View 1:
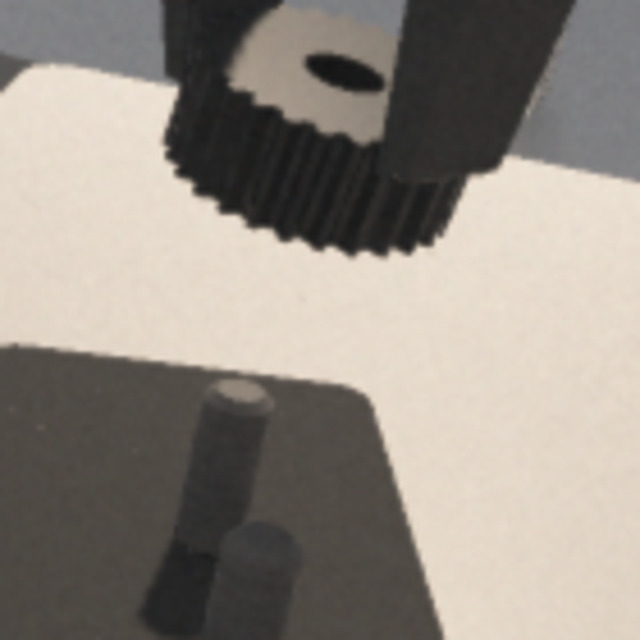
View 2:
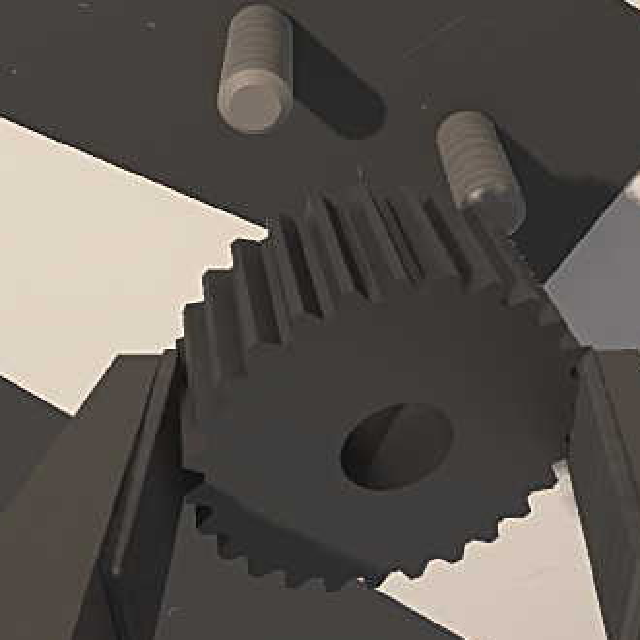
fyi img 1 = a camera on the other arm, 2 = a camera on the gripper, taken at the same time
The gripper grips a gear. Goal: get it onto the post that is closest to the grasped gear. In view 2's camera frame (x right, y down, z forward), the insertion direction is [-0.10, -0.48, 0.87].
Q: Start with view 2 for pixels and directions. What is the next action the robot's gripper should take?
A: Swing the gear's tail end 9.2 degrees to the left, pivoting on its leading end. Move the gear 15 mm to the left and 9 mm nearer to the camera. Then slide it straight on.
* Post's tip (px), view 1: x=240, y=389
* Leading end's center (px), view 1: x=304, y=177
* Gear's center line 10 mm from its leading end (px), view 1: x=326, y=120
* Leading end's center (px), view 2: x=360, y=339
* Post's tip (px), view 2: x=255, y=107
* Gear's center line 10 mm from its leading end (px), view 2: x=379, y=395
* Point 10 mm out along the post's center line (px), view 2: x=252, y=137
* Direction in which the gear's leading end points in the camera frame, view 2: [-0.25, -0.44, 0.86]
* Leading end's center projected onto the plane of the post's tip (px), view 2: x=342, y=152
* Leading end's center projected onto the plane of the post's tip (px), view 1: x=245, y=435
